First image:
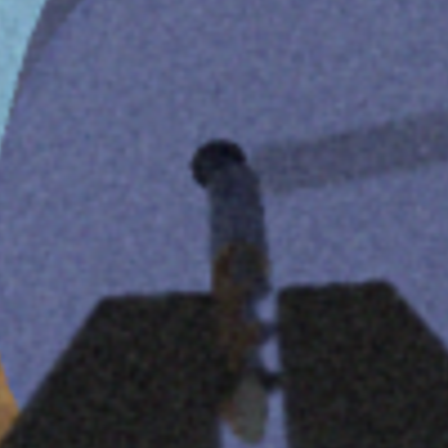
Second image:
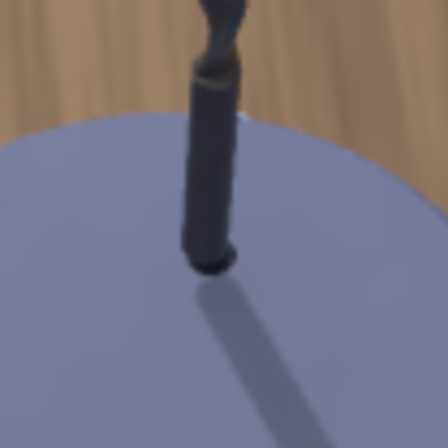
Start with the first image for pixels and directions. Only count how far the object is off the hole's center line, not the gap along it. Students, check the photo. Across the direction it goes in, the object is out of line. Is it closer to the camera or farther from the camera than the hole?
Farther

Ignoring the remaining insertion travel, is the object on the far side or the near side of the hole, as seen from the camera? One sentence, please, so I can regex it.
It is on the far side.

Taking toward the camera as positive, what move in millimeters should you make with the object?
0.7 mm

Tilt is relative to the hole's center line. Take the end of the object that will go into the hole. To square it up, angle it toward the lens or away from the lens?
Toward the lens

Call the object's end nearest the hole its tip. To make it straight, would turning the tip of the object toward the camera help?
Yes

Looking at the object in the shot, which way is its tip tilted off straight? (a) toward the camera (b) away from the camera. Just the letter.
b

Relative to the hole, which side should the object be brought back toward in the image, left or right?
Left

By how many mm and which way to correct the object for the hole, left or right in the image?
0.9 mm left
